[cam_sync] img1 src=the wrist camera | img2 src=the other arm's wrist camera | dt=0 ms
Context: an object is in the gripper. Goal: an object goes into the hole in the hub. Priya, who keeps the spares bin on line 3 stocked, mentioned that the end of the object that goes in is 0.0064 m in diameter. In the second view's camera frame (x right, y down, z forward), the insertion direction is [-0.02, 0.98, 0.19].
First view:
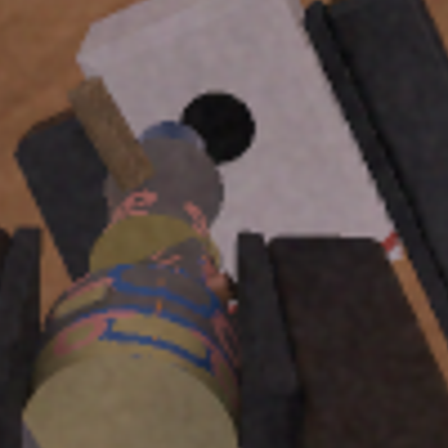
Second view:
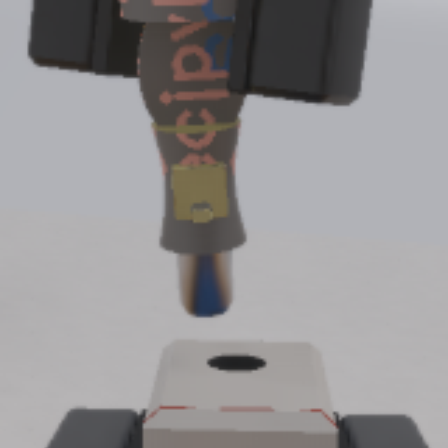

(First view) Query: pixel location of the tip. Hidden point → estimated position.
(170,147)
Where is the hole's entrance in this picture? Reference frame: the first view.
(216,128)
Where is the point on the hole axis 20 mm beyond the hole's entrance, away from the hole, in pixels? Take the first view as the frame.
(207,195)
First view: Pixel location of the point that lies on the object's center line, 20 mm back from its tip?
(155,257)
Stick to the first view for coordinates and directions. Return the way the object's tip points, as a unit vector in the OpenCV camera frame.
[0.09, -0.32, 0.94]
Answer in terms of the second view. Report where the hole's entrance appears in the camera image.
(236,362)
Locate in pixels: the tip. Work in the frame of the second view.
(207,309)
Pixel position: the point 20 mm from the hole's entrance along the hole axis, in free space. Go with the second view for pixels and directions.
(240,193)
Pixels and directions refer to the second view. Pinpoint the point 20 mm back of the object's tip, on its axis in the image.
(197,142)
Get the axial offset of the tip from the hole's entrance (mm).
6 mm
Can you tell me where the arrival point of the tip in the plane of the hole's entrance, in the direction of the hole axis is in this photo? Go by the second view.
(206,358)
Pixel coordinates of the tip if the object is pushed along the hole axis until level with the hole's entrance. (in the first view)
(174,129)
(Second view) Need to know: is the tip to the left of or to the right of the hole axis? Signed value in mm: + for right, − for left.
-4
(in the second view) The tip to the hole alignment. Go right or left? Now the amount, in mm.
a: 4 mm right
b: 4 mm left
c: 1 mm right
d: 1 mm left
a
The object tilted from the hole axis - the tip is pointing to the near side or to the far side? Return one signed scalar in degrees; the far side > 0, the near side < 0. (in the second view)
+8
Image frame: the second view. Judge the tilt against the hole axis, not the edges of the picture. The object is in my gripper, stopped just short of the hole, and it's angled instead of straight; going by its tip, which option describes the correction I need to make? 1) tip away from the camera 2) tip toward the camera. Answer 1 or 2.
2
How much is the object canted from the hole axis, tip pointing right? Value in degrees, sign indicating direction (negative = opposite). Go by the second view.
+4
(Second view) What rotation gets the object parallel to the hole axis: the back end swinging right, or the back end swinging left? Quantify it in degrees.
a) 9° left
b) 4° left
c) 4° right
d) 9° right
c
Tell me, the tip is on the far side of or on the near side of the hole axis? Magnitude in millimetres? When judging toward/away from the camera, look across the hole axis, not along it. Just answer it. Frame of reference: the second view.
Far side, 2 mm
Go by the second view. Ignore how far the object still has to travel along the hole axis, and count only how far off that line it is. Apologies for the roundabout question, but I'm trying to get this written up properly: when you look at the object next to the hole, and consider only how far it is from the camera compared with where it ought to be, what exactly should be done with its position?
Move it closer to the camera
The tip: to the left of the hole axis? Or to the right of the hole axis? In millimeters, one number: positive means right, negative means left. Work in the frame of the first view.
-4
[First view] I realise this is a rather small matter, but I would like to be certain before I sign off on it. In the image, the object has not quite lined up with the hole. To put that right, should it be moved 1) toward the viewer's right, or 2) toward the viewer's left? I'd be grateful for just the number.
1
